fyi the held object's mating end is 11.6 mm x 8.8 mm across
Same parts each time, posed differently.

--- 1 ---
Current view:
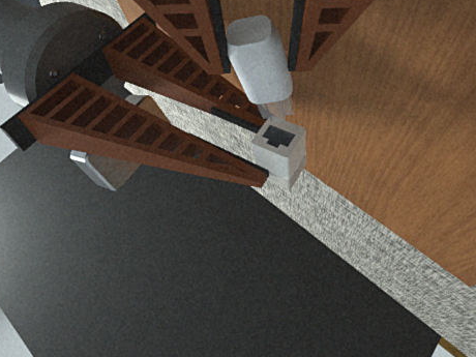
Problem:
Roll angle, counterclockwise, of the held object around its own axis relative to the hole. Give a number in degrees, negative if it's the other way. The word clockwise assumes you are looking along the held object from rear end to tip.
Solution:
32

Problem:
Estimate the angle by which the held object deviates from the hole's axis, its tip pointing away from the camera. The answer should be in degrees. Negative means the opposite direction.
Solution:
12

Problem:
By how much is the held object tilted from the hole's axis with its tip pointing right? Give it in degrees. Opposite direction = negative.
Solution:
8

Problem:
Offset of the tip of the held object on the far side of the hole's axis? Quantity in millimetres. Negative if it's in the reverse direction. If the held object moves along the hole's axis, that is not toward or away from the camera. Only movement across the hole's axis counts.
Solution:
1.3

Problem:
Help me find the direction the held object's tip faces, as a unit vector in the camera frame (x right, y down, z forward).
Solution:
[0.23, 0.52, 0.82]

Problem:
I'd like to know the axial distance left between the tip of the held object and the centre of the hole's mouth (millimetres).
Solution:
14.3

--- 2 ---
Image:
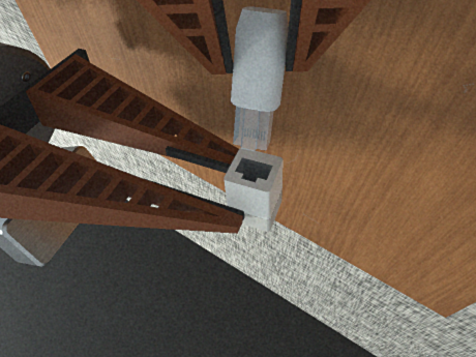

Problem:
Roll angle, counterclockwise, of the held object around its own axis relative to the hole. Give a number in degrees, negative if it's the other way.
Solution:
6

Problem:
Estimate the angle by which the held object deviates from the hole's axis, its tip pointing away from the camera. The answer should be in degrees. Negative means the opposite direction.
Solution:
-19

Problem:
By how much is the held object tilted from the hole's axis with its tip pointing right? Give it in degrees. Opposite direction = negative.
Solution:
-8

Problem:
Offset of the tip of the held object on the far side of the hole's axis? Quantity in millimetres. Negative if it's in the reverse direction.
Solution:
3.5

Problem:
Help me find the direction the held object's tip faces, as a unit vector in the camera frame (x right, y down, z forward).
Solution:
[-0.09, 0.94, 0.34]

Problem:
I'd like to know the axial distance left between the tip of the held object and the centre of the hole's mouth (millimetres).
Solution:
9.0

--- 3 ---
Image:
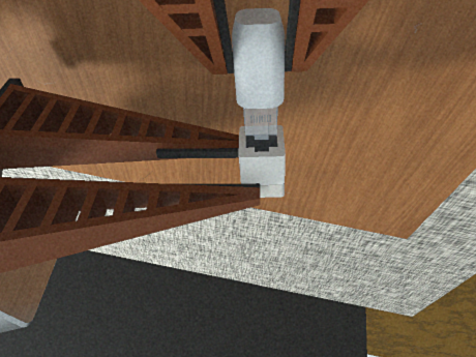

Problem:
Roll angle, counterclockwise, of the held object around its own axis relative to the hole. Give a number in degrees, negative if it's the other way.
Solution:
0

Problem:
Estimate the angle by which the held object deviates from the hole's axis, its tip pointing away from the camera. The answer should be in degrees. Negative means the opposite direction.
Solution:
0

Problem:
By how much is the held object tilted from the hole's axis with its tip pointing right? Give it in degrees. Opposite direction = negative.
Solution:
0

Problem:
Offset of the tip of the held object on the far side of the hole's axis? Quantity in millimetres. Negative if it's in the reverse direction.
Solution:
0.0

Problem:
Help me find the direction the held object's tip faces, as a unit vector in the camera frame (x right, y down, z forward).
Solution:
[0.04, 0.78, 0.63]

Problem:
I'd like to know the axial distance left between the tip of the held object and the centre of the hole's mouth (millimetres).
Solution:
5.8

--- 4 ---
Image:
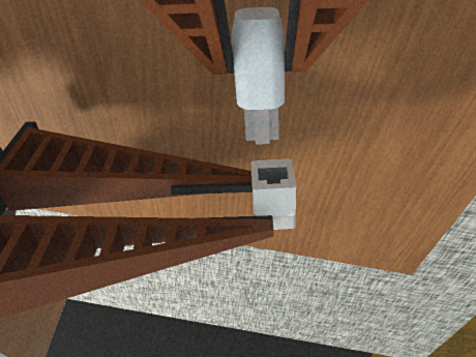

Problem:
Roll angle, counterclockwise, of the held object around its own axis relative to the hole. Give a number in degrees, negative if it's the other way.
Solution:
-2

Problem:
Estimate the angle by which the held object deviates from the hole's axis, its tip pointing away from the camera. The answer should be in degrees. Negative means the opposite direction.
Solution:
0

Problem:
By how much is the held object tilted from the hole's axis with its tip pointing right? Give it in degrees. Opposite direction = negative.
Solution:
0

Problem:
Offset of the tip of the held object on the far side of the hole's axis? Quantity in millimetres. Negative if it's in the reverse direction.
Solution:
-3.6

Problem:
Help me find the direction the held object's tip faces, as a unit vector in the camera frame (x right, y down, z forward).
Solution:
[0.05, 0.84, 0.54]

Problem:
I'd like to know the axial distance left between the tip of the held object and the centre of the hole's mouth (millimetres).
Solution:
22.6

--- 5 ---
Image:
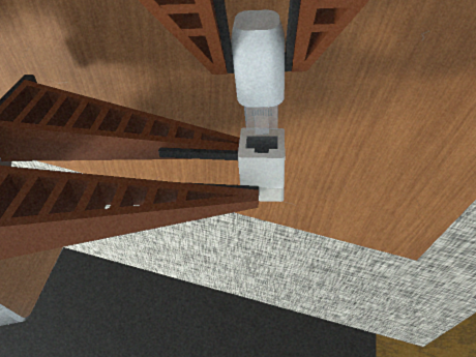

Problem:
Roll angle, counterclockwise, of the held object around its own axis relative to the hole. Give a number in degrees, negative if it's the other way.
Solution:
2

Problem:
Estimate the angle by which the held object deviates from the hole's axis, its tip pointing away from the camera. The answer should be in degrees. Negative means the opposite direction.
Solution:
9

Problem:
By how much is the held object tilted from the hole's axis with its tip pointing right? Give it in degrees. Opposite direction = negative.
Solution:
1

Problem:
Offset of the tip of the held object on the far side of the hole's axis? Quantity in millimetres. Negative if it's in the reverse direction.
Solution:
3.7

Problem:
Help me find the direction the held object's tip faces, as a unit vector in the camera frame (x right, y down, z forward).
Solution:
[0.05, 0.70, 0.71]

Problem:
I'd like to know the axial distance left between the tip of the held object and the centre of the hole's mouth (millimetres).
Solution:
6.1

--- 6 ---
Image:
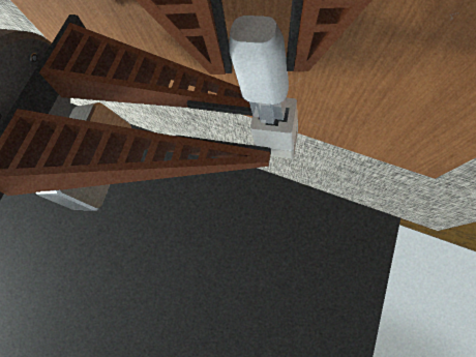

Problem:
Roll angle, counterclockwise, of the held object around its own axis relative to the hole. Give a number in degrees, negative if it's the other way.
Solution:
-1

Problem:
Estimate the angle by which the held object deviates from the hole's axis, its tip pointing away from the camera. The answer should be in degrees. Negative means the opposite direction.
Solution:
1

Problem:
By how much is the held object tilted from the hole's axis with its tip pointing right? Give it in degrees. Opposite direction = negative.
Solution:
1

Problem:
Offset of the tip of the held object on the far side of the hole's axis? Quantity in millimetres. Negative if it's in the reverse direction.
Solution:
-4.3

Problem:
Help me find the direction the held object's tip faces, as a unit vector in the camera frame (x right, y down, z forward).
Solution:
[0.14, 0.54, 0.83]

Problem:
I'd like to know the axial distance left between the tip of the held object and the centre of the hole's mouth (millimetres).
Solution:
9.3

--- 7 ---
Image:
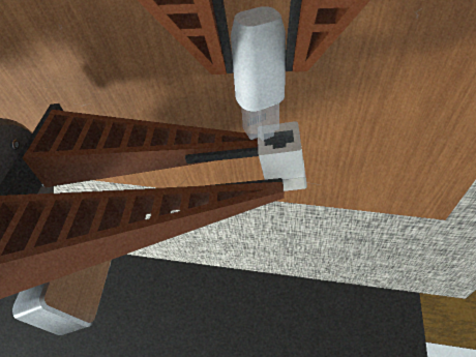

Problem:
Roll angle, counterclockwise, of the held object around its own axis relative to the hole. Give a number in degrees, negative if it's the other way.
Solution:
26

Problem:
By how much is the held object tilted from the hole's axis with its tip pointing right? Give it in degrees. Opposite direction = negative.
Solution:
-8

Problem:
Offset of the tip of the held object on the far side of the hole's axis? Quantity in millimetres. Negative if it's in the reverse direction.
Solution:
-6.7

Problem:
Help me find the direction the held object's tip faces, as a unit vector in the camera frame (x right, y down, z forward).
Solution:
[0.04, 0.78, 0.63]

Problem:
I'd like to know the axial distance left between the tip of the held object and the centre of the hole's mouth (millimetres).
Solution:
12.9

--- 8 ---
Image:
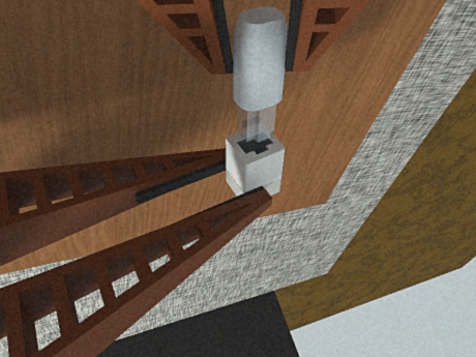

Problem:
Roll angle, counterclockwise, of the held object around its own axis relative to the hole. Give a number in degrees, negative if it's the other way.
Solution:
0

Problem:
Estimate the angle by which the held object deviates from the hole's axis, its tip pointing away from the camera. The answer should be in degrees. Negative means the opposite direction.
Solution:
0

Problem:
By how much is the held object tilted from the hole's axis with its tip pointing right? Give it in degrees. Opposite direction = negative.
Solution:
0

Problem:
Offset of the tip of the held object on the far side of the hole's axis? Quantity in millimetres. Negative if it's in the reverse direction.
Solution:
0.0

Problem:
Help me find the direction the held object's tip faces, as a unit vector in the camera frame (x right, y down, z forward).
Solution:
[-0.03, 0.80, 0.59]

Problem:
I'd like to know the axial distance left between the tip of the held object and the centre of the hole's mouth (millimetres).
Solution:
5.6
